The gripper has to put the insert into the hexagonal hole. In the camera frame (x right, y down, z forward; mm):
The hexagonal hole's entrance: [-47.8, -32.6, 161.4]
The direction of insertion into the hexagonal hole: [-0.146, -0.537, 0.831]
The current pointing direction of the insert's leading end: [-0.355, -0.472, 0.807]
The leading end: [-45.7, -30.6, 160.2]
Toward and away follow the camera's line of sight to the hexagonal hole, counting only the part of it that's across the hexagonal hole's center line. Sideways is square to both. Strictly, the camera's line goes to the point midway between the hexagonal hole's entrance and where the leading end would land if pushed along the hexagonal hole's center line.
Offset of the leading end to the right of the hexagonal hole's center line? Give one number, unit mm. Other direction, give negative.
+2.0

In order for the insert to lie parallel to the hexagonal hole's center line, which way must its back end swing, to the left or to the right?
left

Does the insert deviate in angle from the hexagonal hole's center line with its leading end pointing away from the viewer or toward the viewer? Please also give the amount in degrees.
away, 7 degrees

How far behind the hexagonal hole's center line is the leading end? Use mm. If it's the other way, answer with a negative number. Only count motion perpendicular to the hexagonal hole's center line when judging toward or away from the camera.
+0.4
